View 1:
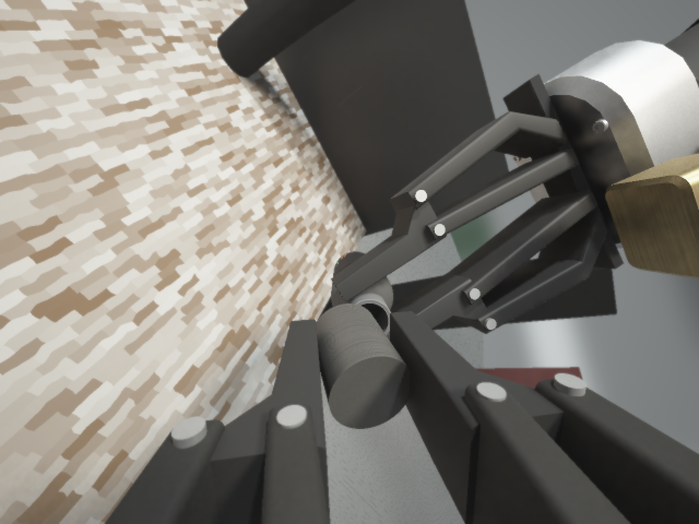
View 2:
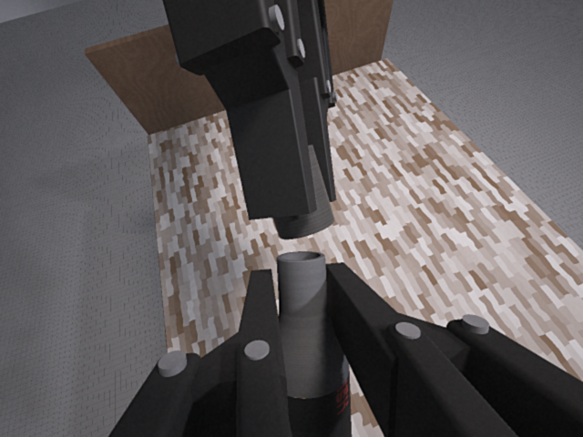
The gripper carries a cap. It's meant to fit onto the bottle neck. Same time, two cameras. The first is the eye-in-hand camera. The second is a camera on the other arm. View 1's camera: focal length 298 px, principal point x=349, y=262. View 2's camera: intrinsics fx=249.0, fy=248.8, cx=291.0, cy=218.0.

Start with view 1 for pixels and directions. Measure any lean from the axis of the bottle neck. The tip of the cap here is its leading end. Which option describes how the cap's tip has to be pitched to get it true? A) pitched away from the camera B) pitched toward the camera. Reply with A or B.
A
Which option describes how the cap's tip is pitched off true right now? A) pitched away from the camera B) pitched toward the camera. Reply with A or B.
B
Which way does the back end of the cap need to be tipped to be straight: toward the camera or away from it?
The back end needs to be tipped toward the camera.
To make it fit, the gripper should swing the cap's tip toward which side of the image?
Right
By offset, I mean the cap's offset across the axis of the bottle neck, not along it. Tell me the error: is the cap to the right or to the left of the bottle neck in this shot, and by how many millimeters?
To the left, 9.4 millimeters
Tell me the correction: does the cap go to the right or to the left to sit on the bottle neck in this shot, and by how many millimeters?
To the right, 9.4 millimeters
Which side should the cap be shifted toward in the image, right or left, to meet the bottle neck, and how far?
Right, 9.4 mm
